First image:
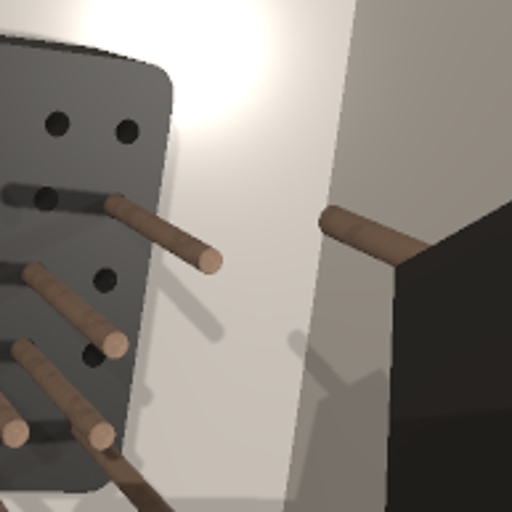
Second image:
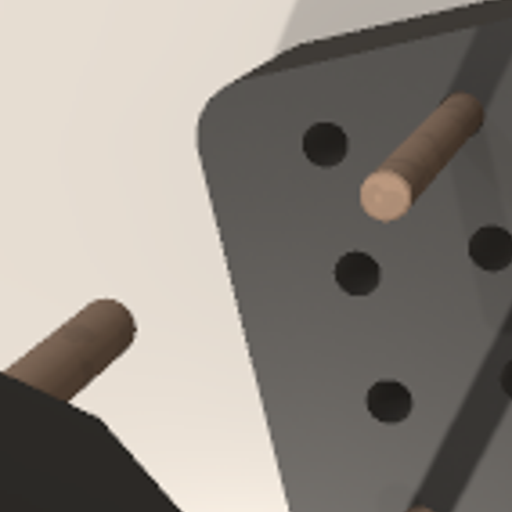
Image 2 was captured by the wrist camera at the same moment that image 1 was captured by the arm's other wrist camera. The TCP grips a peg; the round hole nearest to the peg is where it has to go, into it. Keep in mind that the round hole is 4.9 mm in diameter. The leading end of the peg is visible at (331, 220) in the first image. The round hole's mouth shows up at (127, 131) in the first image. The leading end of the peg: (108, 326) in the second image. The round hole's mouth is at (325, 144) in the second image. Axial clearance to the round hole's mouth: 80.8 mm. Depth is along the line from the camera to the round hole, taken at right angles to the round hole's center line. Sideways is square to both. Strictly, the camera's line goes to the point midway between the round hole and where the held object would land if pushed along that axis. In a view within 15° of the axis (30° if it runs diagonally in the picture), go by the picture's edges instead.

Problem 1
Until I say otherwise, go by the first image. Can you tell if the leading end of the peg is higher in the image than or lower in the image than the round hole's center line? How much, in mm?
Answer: 0.0 mm
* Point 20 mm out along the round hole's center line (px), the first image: (166, 148)
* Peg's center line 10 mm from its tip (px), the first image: (368, 236)
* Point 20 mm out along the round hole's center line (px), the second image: (285, 178)
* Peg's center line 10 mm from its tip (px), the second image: (67, 360)
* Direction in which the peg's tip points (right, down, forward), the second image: [0.38, -0.18, 0.91]
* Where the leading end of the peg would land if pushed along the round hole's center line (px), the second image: (325, 144)
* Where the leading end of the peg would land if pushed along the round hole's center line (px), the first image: (127, 132)

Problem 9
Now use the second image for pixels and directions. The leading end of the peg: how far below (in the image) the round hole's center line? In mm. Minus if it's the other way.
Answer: 0.0
